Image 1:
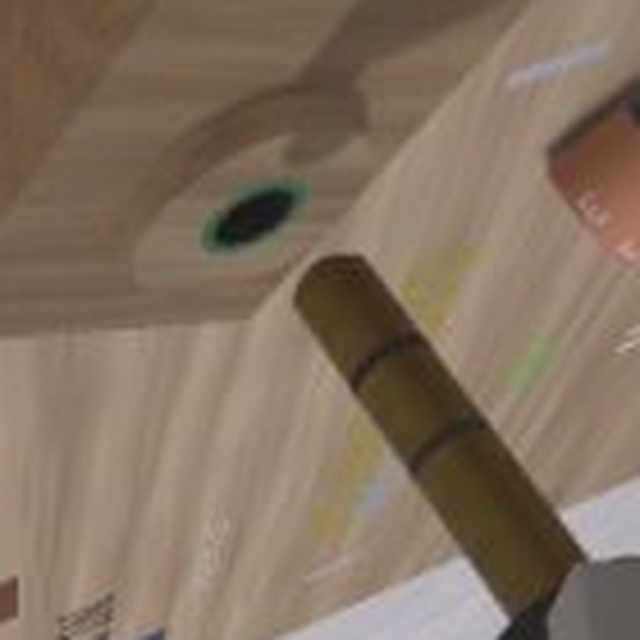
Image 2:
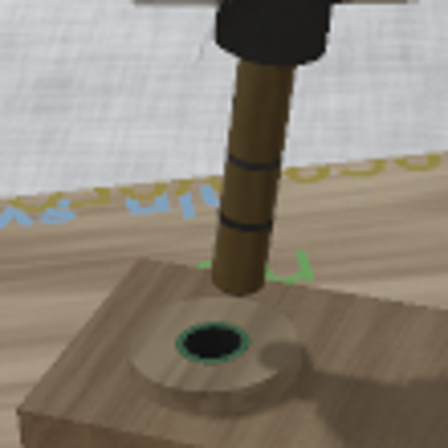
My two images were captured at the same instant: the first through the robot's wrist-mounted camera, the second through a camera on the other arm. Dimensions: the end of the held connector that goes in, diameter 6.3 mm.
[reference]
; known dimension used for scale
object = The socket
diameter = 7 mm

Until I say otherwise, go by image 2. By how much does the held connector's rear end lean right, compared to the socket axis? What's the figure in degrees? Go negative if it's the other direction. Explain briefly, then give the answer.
Tip at (236, 286)
30 mm back along its center line: (270, 42)
If it were straight, that would be at (225, 43)
The difference has a component of 44.8 px right
At about 9.43 px/mm, that's 44.8 / 9.43 = 4.8 mm
Its rear end leans asin(4.8 / 30) = 9° that way, so its tip points left
Final answer: 9
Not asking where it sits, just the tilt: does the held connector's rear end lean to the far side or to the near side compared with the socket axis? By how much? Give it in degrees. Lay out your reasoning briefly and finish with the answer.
If it were straight, the held connector would be seen about 58° from end-on
It's seen about 60° from end-on
Its rear end leans 60 - 58 = 2° to the far side, so its tip points to the near side
Final answer: far side, 2°
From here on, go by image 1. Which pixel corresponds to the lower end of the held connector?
(324, 275)
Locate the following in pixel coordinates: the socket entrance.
(254, 217)
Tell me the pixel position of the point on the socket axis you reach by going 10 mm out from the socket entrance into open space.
(317, 322)
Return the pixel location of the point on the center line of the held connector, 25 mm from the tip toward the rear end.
(522, 551)
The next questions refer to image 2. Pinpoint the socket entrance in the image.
(212, 342)
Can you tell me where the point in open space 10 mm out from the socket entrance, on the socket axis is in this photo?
(208, 270)
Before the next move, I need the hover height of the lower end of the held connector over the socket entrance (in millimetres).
8.1 mm
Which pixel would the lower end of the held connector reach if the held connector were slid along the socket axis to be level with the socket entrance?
(239, 345)
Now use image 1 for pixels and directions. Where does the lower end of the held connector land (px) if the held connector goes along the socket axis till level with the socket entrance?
(272, 190)
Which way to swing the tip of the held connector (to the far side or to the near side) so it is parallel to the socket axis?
near side
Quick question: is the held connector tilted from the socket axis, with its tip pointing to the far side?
yes
